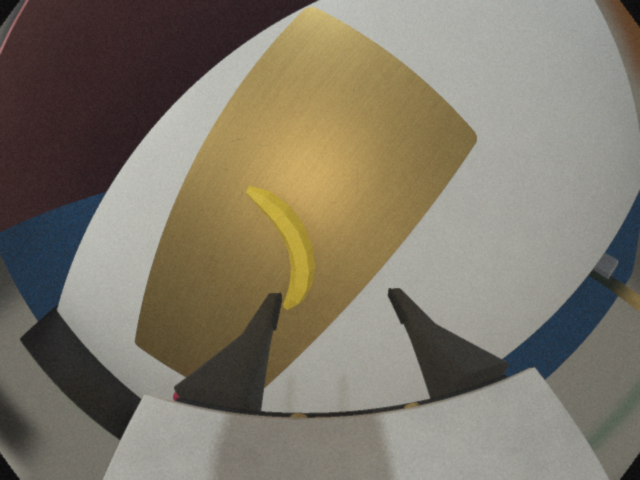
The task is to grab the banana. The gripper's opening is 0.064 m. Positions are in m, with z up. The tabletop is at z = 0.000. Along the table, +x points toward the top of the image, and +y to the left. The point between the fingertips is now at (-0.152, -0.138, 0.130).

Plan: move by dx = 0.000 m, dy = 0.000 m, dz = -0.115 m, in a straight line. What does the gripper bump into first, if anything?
The banana

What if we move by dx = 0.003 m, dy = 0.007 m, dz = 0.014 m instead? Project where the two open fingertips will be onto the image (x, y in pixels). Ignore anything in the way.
(266, 304) and (383, 300)

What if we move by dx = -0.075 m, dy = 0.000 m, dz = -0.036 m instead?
(293, 343) and (365, 340)

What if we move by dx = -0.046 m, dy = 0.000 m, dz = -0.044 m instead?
(292, 312) and (367, 309)

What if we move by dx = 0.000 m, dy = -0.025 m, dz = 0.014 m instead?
(324, 309) and (432, 301)

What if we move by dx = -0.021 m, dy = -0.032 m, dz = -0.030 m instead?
(331, 297) and (412, 291)

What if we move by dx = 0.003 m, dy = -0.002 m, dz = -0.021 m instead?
(287, 274) and (382, 271)

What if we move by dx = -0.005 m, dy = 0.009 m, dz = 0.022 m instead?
(262, 325) and (381, 321)

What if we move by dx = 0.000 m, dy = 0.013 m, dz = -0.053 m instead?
(274, 259) and (354, 256)
